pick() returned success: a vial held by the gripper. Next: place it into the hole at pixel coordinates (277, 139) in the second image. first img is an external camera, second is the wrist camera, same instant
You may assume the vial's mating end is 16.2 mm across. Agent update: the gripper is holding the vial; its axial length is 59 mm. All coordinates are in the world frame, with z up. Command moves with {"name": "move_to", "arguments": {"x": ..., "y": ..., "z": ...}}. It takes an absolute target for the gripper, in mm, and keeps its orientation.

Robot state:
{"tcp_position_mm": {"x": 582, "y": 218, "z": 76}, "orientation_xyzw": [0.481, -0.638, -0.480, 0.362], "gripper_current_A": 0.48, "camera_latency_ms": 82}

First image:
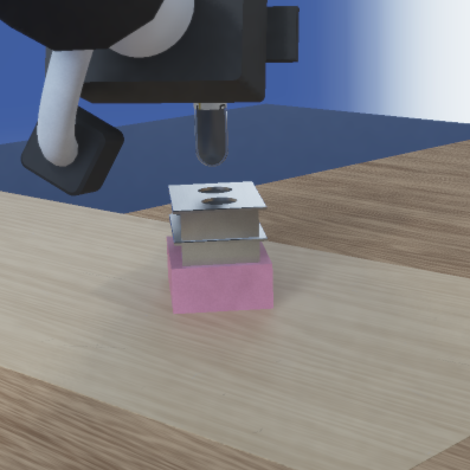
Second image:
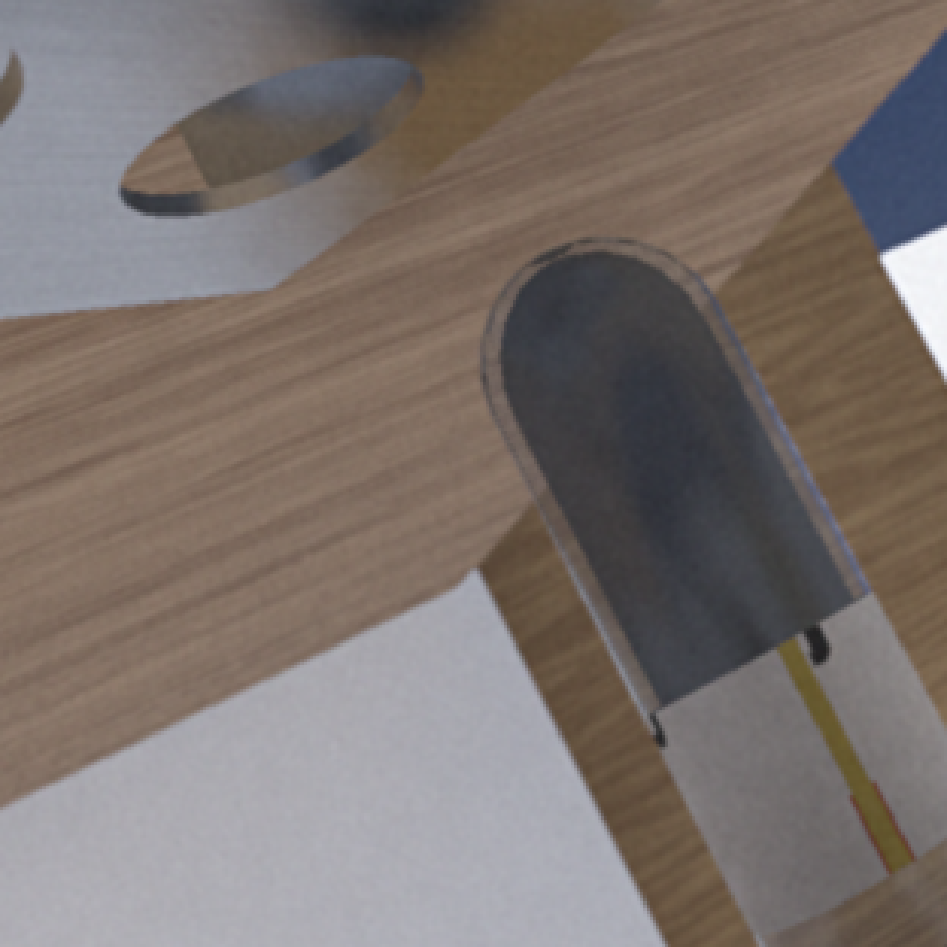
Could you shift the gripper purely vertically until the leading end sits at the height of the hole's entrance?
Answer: {"name": "move_to", "arguments": {"x": 582, "y": 218, "z": 68}}

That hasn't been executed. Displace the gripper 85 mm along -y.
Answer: {"name": "move_to", "arguments": {"x": 582, "y": 133, "z": 76}}
